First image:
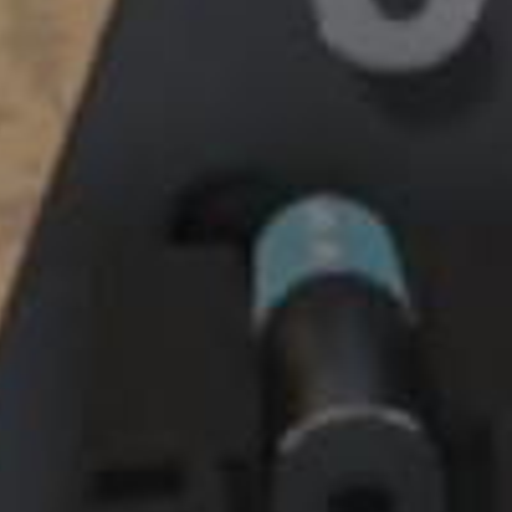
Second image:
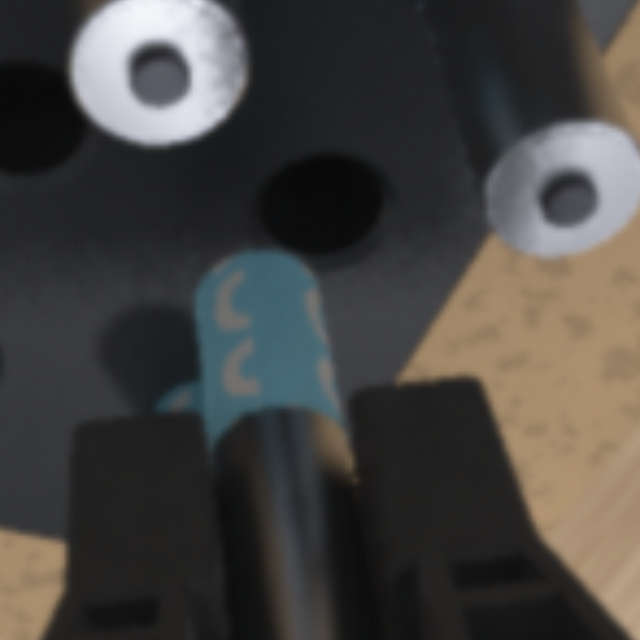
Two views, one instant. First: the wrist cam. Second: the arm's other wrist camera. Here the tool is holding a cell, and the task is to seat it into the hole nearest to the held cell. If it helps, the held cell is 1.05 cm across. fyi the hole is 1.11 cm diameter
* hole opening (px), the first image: (236, 246)
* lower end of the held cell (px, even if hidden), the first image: (324, 263)
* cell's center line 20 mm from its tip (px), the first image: (337, 351)
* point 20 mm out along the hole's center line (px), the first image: (236, 327)
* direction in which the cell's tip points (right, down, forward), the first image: [0.01, -0.31, 0.95]
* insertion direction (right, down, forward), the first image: [0.01, -0.31, 0.95]
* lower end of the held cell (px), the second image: (256, 297)
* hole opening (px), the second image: (323, 214)
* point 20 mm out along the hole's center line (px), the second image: (353, 368)
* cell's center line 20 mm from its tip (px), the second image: (281, 466)
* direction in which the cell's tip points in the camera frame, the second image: [-0.06, -0.72, 0.70]
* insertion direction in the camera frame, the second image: [-0.06, -0.72, 0.70]
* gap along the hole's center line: 9.2 mm
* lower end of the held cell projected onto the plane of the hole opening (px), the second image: (247, 229)
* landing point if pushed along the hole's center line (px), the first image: (319, 229)
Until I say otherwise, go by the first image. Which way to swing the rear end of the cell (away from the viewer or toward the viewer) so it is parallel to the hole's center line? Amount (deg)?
0°
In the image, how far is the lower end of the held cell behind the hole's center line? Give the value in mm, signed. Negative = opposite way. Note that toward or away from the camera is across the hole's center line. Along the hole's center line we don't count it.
-0.9
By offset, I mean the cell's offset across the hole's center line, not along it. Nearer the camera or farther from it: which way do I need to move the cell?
Farther from it.
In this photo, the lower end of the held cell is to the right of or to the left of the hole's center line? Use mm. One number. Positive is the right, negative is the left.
6.8
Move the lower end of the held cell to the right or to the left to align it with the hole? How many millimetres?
6.8 mm left
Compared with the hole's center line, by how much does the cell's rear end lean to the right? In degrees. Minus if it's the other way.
0
